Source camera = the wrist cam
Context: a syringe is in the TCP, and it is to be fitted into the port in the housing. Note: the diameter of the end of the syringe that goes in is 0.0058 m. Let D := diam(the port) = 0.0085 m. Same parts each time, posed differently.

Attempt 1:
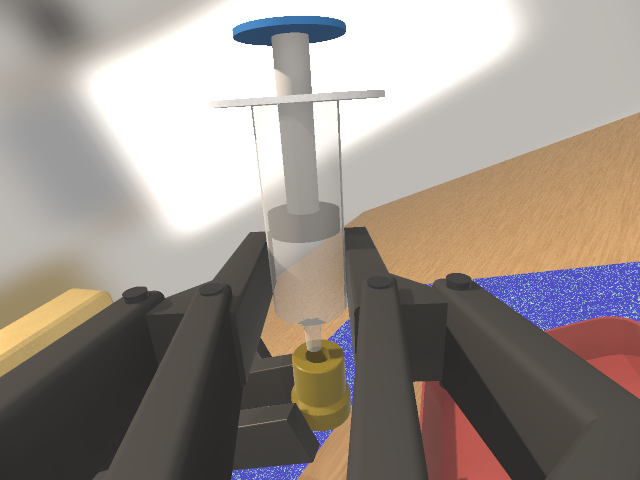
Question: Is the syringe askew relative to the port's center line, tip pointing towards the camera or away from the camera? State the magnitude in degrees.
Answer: 0°
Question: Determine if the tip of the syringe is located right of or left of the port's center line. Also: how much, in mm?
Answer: left, 1 mm
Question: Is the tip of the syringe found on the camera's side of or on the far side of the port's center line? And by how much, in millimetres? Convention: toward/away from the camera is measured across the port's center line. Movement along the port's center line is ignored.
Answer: 0 mm

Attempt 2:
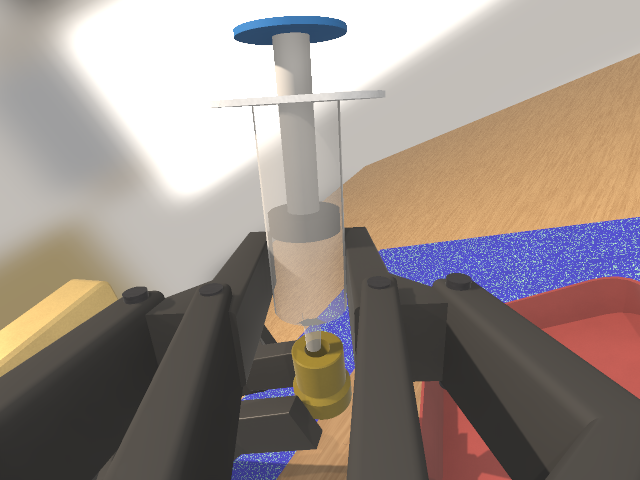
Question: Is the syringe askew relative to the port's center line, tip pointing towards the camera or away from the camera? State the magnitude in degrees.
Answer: towards, 7°
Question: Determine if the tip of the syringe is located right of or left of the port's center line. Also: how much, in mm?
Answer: left, 1 mm
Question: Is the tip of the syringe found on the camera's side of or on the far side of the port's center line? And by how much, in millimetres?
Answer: camera's side, 1 mm

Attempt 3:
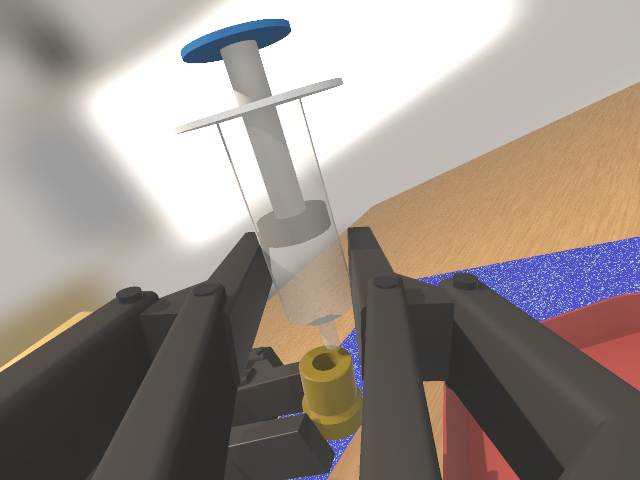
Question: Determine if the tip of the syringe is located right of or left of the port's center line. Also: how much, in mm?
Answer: right, 3 mm
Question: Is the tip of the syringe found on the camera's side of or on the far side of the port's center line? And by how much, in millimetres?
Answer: far side, 4 mm

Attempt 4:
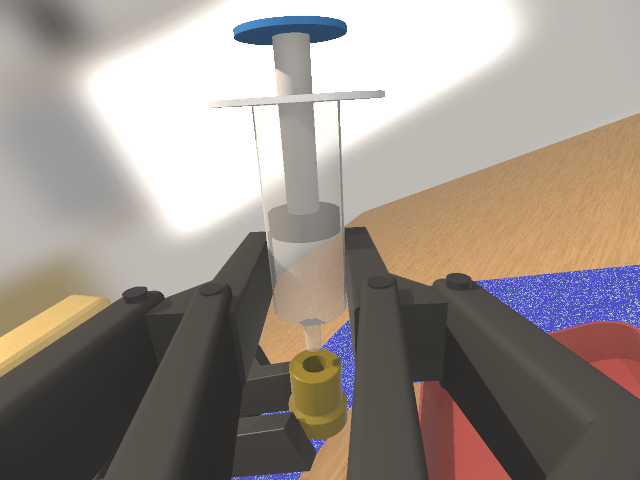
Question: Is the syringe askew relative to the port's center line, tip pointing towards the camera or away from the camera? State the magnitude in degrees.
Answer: 0°
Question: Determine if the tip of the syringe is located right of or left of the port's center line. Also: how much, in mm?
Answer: 0 mm
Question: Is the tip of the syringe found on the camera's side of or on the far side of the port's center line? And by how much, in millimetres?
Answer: 0 mm

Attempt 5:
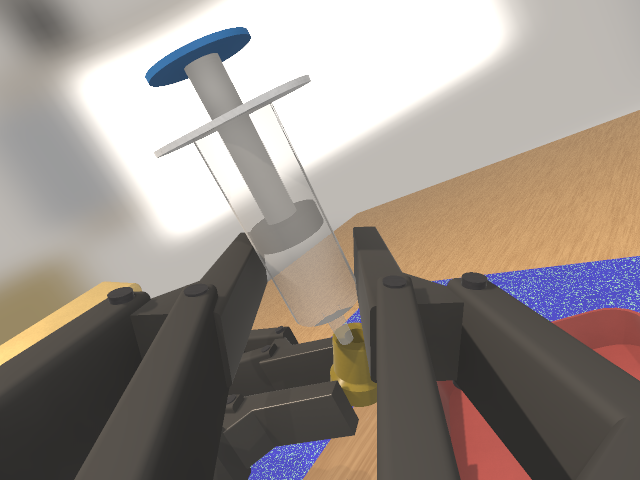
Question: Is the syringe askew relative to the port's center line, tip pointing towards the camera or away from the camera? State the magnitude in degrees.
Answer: away, 3°
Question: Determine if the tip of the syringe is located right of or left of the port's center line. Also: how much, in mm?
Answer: left, 3 mm
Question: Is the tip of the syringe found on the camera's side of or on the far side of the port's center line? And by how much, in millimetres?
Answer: camera's side, 9 mm

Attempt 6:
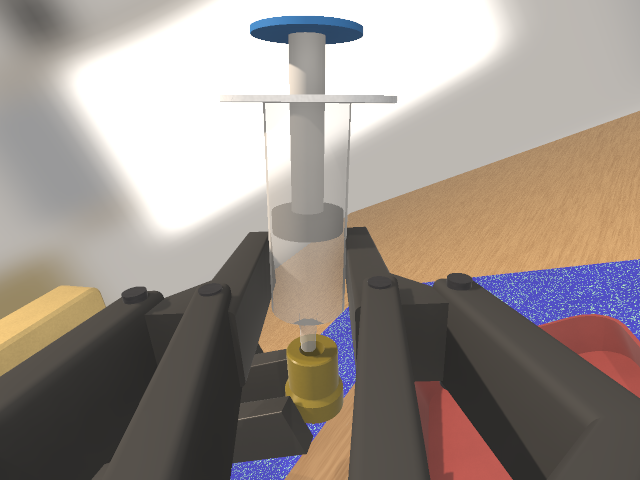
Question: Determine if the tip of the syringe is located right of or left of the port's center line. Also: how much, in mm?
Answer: left, 1 mm
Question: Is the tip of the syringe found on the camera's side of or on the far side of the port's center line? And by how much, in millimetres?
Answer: camera's side, 3 mm

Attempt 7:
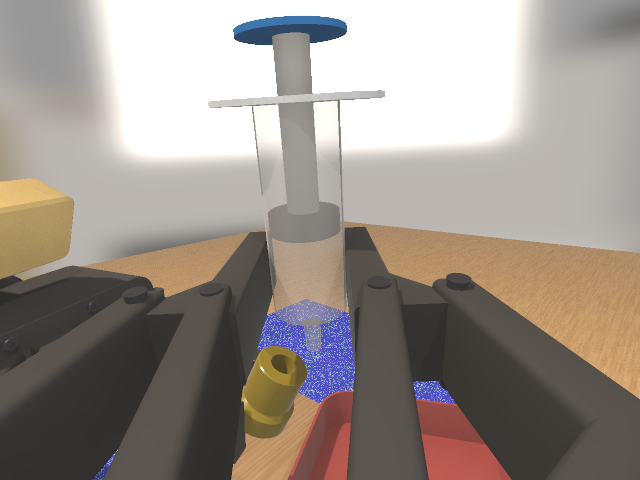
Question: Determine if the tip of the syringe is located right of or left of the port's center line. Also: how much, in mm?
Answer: right, 6 mm
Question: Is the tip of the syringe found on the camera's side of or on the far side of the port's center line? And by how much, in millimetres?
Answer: far side, 4 mm

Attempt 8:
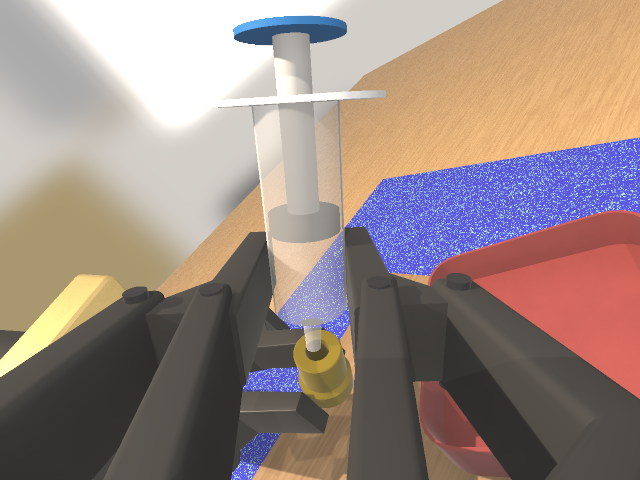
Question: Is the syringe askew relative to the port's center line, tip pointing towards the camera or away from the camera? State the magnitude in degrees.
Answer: towards, 17°
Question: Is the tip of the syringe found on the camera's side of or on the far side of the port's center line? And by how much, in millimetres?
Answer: camera's side, 4 mm
